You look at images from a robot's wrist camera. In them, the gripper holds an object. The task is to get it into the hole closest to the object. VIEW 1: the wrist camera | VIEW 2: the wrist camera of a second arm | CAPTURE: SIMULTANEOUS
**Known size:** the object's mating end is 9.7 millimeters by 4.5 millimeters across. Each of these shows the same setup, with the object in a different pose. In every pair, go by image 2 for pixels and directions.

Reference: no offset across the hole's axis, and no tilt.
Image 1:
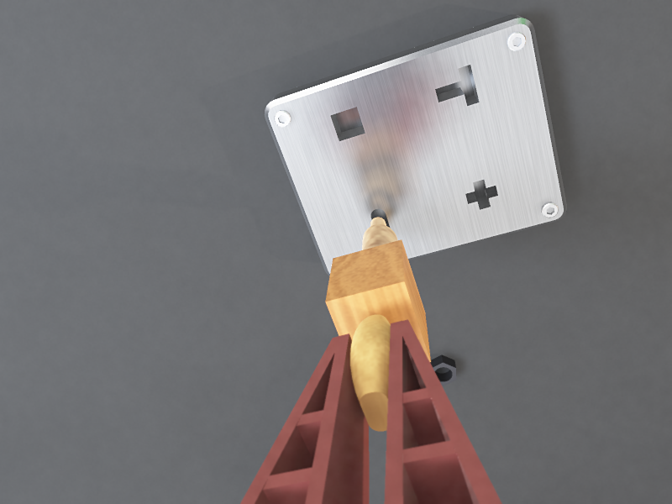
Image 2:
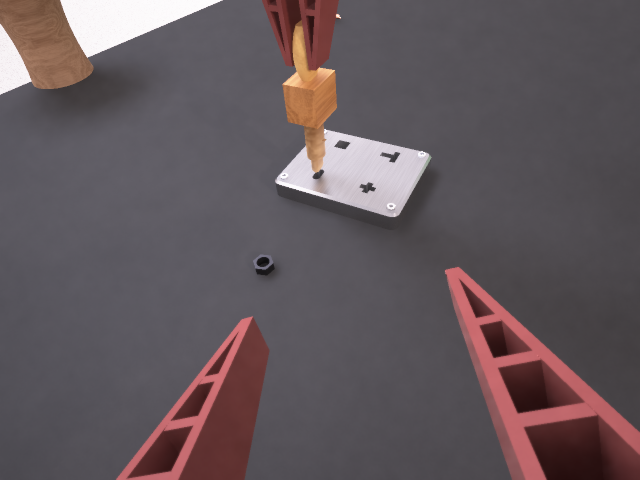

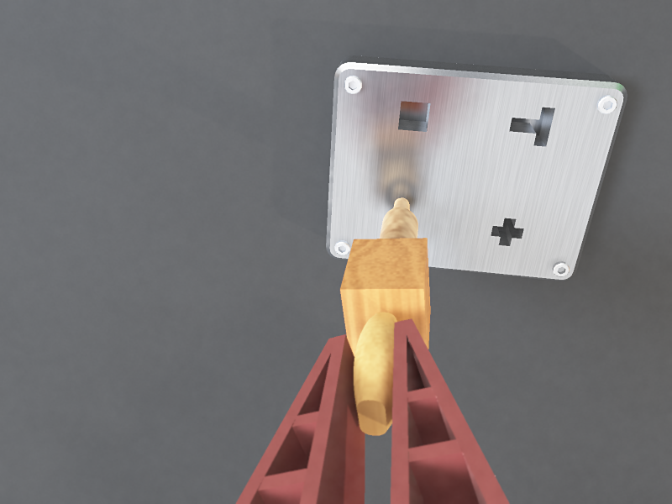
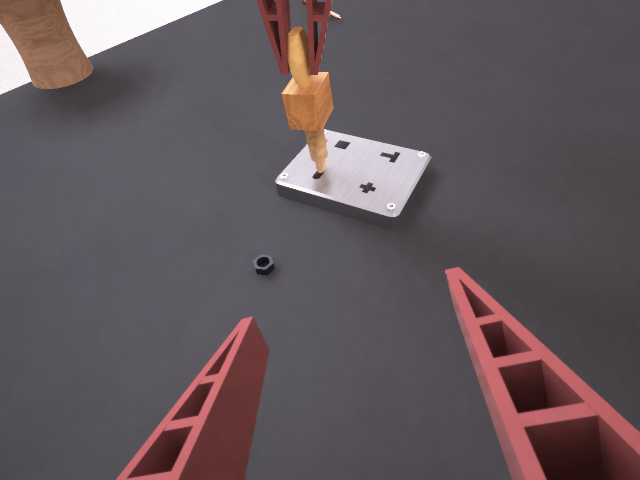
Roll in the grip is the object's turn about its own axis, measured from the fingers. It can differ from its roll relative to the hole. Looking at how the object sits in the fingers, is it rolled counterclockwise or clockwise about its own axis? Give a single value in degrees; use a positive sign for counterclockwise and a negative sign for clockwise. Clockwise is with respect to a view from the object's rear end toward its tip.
-12

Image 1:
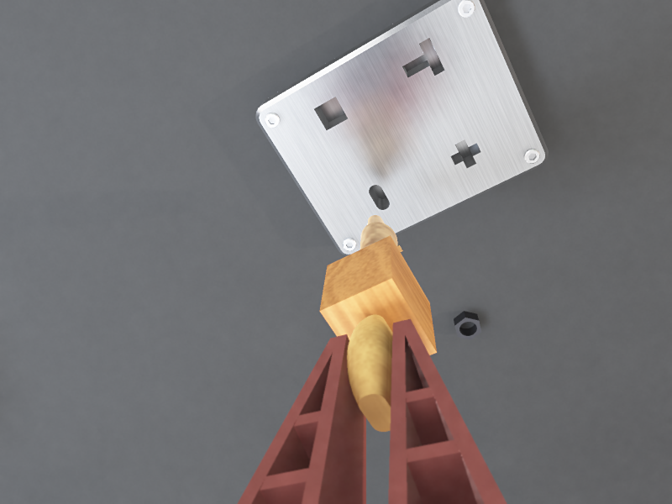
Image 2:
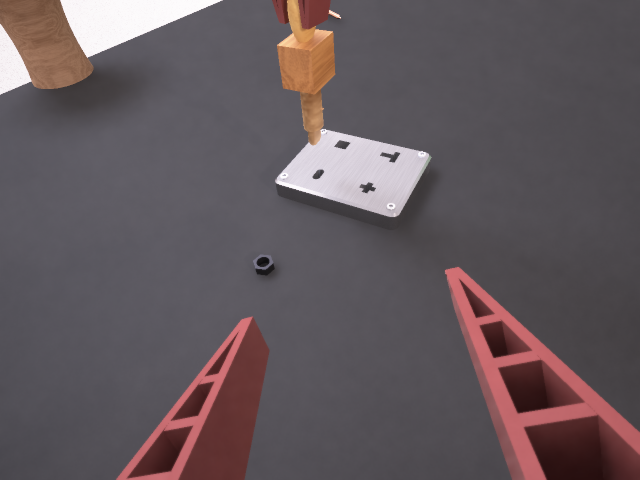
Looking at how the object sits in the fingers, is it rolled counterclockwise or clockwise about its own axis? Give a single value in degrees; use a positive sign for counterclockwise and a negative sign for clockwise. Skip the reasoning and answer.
11

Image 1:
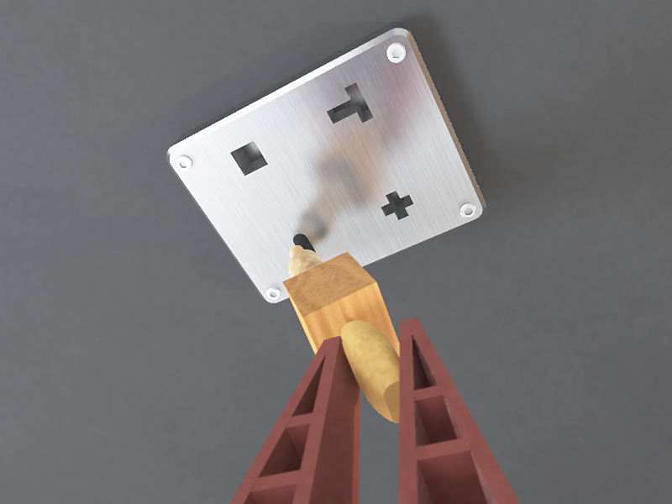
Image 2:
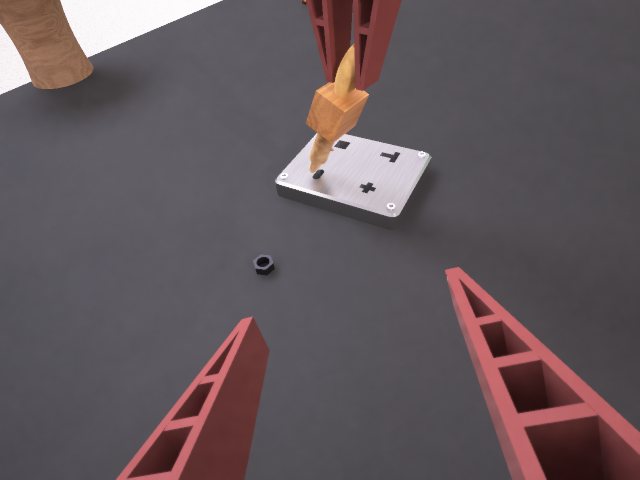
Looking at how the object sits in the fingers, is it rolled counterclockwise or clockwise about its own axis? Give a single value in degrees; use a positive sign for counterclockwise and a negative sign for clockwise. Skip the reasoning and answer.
1
